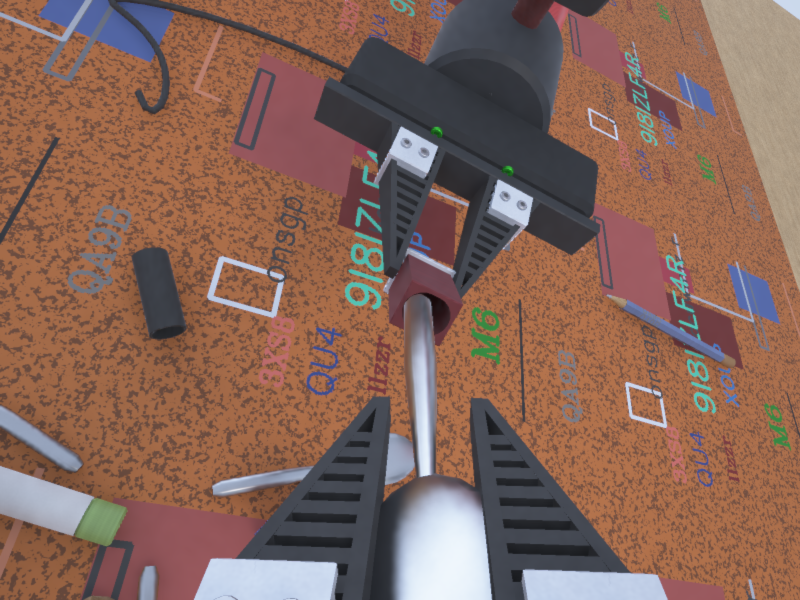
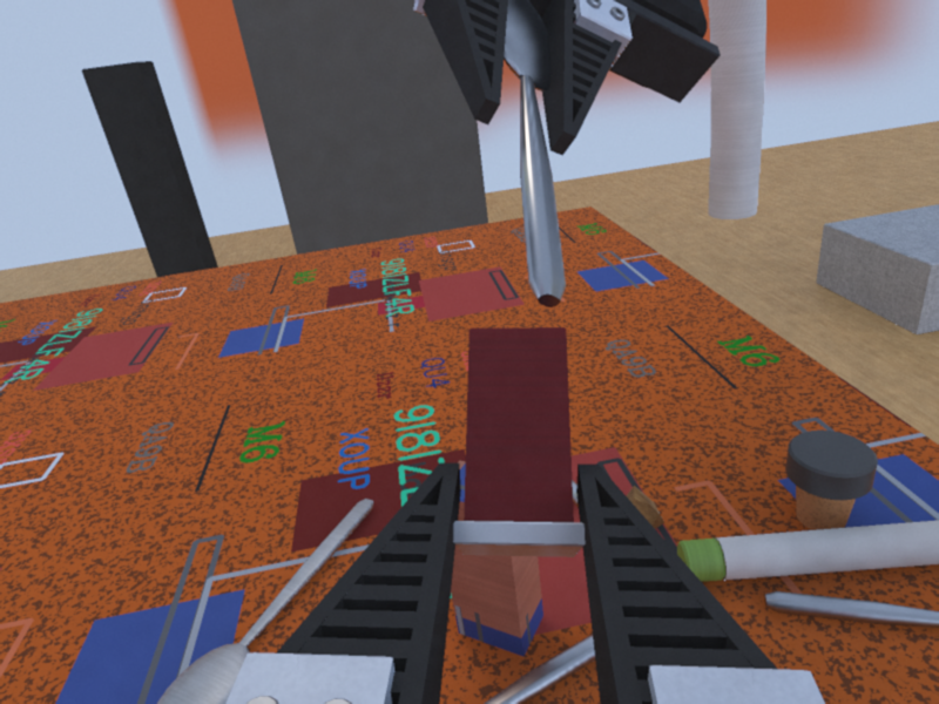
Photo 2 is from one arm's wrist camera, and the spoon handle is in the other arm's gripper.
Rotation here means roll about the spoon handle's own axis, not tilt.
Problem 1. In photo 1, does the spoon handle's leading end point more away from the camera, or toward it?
away
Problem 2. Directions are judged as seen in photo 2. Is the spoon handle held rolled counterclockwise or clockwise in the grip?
clockwise
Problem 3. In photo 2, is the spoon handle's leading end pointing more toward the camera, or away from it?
toward
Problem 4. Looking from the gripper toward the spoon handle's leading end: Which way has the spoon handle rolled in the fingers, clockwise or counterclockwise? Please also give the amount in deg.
15° counterclockwise
